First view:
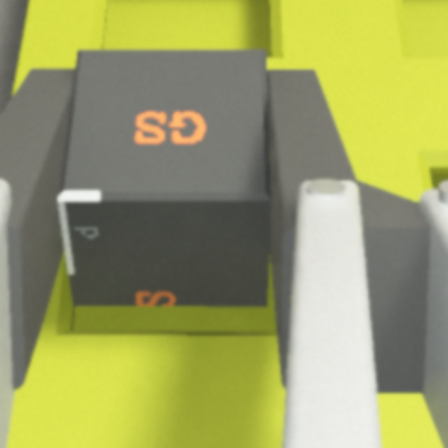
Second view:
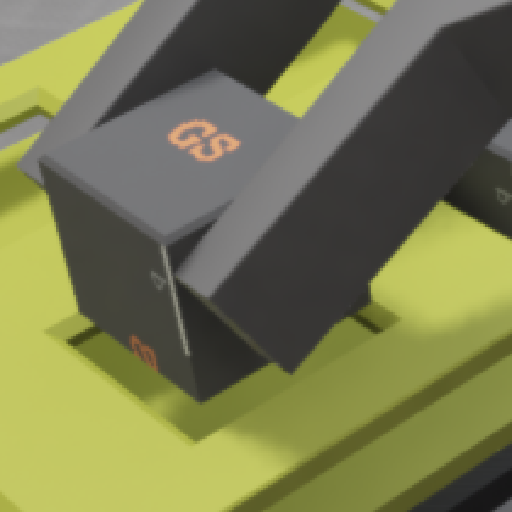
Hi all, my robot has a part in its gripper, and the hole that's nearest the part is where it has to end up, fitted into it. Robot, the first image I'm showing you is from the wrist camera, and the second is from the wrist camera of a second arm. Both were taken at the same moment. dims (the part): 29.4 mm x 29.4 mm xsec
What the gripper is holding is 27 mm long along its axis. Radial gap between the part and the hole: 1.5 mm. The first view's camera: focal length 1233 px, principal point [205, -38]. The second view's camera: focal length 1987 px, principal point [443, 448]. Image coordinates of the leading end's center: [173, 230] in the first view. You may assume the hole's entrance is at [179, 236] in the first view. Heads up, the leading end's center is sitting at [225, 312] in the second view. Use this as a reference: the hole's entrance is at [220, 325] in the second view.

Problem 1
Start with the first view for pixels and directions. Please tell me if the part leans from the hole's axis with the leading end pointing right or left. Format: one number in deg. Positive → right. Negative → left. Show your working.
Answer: Leading end at [173, 230]
20 mm back along its center line: [169, 148]
If it were straight, that would be at [169, 147]
The difference has a component of 0.3 px left
At about 6.68 px/mm, that's 0.3 / 6.68 = 0.0 mm
Its upper end leans asin(0.0 / 20) = 0° that way
Answer: 0
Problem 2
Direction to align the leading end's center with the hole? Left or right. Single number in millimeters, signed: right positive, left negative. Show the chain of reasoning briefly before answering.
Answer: Leading end at [173, 230], hole at [179, 236]
Gap along the axis ≈ 2.4 mm
Pushed straight in, it lands at [173, 239]
Its miss has a component of 5.9 px left
Scale that way ≈ 6.18 px/mm
Offset = 5.9 / 6.18 = 1.0 mm
Answer: 1.0
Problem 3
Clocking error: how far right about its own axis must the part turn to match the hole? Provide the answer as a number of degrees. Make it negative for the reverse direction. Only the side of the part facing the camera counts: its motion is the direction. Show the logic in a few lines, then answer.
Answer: Across its leading end, its midline runs from [87, 229] to [260, 230]
Matched to the hole, that would run from [87, 229] to [260, 230]
So it's rolled about 0°
Answer: 0
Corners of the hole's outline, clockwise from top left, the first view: [88, 158], [276, 159], [283, 324], [70, 323]
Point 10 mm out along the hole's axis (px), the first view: [178, 197]
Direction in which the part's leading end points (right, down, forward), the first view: [0.01, 0.76, 0.65]
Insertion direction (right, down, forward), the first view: [0.01, 0.76, 0.65]
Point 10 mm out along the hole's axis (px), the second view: [208, 267]
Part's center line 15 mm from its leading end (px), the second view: [206, 223]
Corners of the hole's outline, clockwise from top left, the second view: [61, 330], [244, 229], [382, 319], [194, 433]
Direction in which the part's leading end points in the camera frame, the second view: [0.09, 0.75, 0.66]
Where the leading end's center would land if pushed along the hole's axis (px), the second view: [228, 325]
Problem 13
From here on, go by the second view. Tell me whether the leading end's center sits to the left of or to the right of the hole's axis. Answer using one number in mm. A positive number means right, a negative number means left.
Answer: 1.0
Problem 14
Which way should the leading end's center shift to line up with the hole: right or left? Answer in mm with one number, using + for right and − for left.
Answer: -1.0
